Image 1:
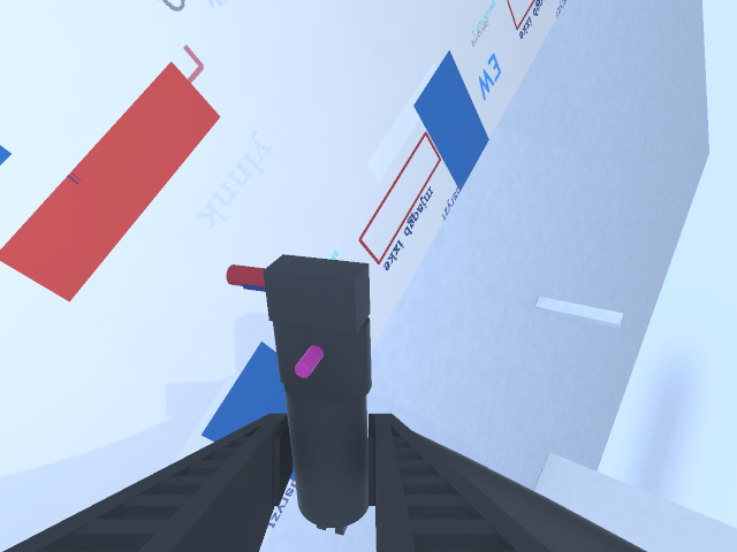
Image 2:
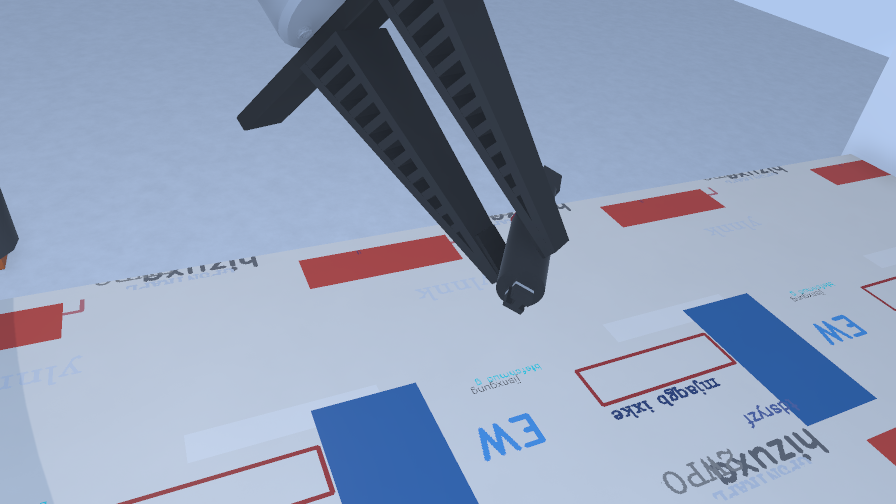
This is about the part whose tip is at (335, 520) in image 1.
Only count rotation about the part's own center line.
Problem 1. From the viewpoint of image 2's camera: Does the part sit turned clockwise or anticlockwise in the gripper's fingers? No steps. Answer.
anticlockwise

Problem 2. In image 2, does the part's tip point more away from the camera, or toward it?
toward

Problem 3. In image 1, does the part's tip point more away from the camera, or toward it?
away
